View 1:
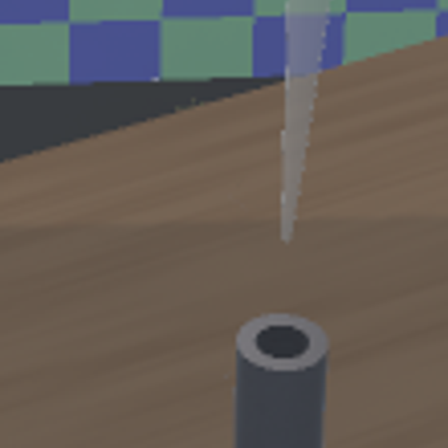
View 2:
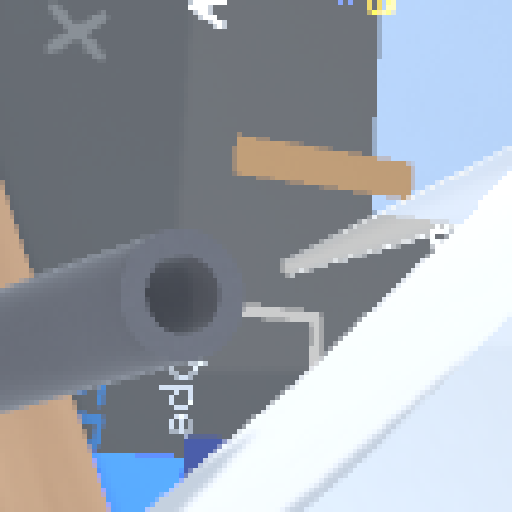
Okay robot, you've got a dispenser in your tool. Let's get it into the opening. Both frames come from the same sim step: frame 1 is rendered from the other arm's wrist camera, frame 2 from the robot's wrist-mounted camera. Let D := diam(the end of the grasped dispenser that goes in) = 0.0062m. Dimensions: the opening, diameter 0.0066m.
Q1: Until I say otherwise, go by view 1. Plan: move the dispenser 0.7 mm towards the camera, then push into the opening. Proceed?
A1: Not yet. That move goes the wrong way. Tilt the dispenser's tail end 3 deg left, pivoting on its tip. Shift the dispenser 0.7 mm away from the camera. Then guide it straight in.
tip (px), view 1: [285, 238]
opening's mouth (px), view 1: [282, 341]
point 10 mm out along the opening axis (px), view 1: [285, 276]
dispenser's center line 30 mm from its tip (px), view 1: [307, 23]
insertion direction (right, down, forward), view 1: [0.01, 0.85, 0.53]
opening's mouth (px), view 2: [183, 294]
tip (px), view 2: [289, 267]
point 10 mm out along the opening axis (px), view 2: [242, 275]
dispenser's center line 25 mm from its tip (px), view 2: [466, 198]
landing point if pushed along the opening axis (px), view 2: [190, 298]
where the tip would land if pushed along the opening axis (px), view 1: [281, 345]
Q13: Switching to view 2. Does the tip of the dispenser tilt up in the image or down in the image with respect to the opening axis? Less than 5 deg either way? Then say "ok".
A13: ok
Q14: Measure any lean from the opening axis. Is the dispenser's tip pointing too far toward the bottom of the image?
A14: Yes
